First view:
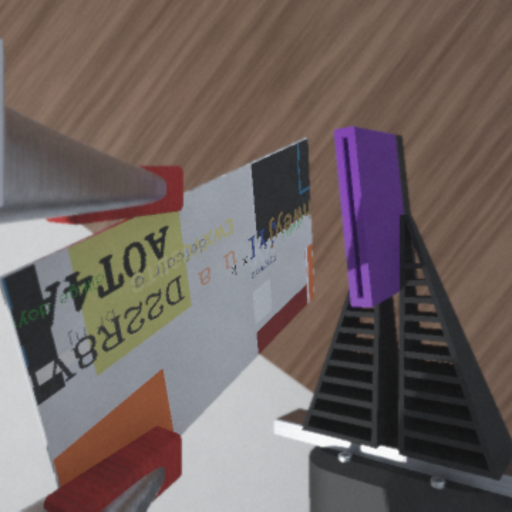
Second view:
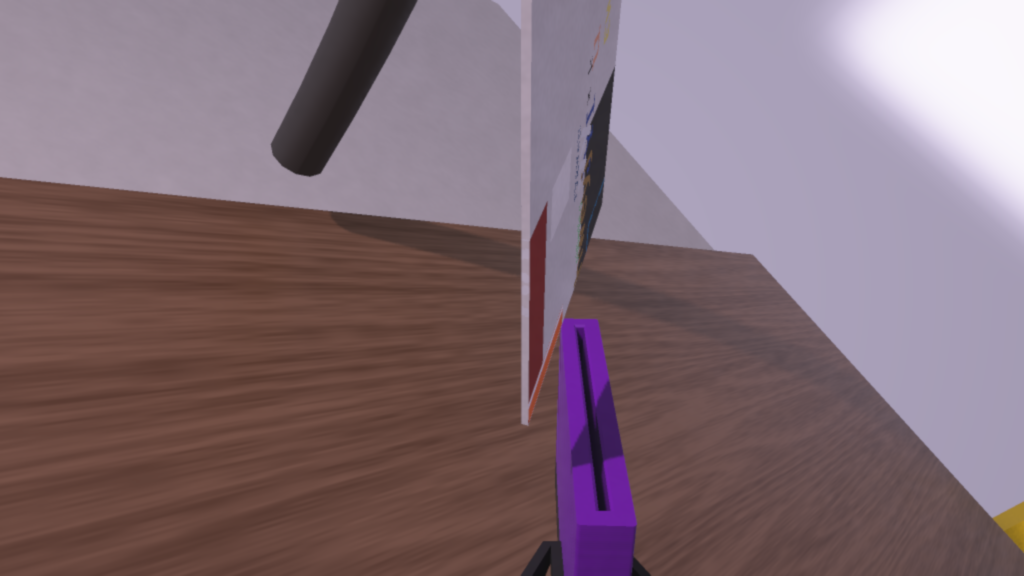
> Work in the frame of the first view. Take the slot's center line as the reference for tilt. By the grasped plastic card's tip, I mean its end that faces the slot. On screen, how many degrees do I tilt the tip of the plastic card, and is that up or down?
17°, down
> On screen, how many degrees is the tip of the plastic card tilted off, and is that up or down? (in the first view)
17°, up
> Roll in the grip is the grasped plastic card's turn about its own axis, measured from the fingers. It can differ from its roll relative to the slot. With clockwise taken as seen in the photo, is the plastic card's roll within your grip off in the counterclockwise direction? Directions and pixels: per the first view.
No
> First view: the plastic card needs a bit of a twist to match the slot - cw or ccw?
ccw
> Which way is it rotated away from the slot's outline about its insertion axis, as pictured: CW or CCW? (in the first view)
CW
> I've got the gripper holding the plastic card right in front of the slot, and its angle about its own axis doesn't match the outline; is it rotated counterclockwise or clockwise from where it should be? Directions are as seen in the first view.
It's rotated 15° clockwise from where it should be.
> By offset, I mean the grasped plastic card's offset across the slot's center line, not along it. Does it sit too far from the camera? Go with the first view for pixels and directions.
Yes.
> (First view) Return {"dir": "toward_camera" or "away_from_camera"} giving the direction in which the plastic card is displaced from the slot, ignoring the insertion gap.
{"dir": "away_from_camera"}
